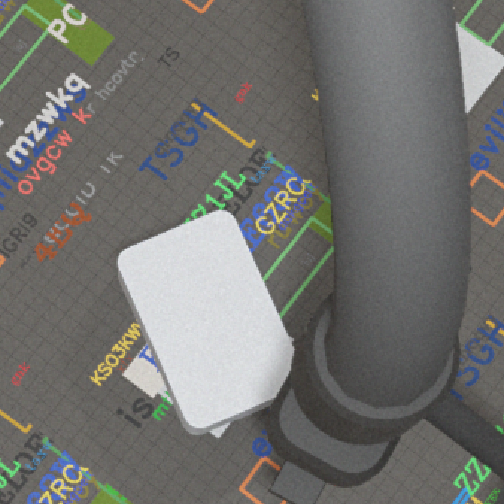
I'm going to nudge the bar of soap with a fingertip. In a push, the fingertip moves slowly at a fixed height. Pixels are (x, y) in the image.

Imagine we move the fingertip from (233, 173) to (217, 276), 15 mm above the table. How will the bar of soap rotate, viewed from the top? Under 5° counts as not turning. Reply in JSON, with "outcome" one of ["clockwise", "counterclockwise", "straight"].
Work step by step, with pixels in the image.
In the image, it goes mostly down.
The center of mass is at (208, 323).
The push's line passes through the center of mass.
Pushing down, through the center of mass, slides it with almost no turn.
Answer: {"outcome": "straight"}
